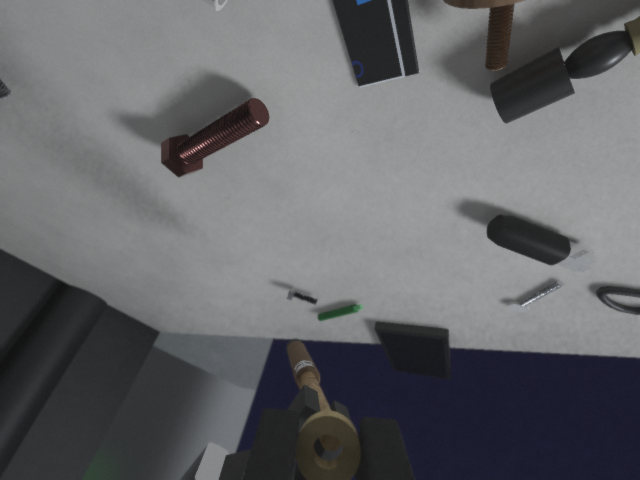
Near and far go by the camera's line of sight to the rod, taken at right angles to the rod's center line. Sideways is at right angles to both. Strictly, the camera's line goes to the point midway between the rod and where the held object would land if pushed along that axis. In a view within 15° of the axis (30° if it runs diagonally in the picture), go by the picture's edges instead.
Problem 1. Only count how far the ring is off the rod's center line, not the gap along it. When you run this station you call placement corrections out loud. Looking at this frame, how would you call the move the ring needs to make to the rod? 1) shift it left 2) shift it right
2
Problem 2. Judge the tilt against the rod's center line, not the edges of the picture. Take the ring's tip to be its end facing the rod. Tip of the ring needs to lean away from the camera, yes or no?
No
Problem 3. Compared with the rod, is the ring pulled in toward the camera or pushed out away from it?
Pulled in
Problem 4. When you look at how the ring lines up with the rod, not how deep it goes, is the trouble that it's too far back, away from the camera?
No
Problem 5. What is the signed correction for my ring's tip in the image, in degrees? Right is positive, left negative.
-8.3°
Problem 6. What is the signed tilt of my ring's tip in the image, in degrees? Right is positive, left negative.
8.3°
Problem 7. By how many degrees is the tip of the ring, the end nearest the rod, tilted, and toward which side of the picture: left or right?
8.3° to the right
